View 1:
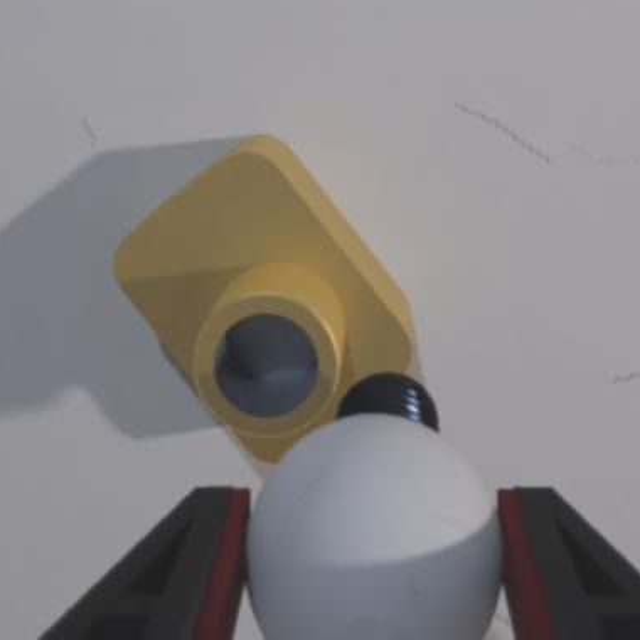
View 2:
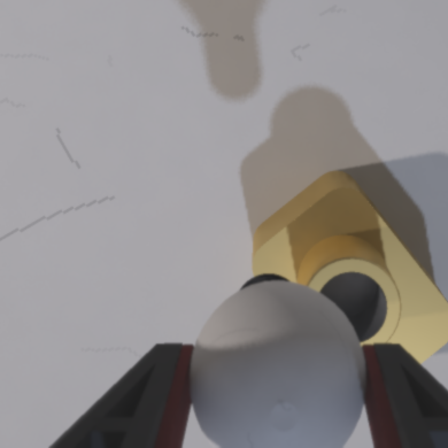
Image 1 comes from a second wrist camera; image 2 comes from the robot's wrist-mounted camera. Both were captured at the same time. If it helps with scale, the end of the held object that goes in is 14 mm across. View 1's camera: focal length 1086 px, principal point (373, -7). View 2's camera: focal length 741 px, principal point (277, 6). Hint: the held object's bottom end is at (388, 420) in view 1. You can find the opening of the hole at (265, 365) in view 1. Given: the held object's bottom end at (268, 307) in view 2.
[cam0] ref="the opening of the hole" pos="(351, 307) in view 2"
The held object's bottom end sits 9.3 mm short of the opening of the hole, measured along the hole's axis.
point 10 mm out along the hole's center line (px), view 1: (256, 392)
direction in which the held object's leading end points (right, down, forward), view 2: [-0.06, 0.07, 1.00]

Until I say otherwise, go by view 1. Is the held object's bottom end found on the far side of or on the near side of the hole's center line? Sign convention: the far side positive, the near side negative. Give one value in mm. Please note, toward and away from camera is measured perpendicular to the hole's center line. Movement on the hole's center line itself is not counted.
0.7

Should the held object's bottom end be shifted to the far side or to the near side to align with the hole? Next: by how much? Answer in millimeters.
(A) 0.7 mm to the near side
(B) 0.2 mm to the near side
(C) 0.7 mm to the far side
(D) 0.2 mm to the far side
A

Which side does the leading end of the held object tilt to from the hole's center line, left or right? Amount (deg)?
right, 2 deg

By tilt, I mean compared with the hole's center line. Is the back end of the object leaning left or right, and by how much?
Left, 2°
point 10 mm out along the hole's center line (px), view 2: (357, 327)
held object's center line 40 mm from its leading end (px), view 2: (282, 403)
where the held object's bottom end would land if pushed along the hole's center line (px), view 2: (267, 290)

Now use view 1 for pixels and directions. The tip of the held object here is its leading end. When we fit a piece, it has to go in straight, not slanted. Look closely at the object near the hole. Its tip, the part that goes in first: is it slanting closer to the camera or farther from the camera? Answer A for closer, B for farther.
A

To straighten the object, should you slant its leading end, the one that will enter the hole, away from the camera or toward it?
away
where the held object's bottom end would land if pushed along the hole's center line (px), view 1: (388, 393)
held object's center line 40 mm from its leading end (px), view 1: (367, 609)

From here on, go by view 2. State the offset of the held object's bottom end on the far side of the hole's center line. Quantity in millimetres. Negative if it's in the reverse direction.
-6.7

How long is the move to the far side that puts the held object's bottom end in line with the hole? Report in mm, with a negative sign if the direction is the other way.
6.7

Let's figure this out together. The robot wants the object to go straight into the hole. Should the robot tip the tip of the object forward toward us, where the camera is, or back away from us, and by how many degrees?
Forward toward us, 2 degrees.

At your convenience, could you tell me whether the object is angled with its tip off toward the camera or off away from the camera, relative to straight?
Away
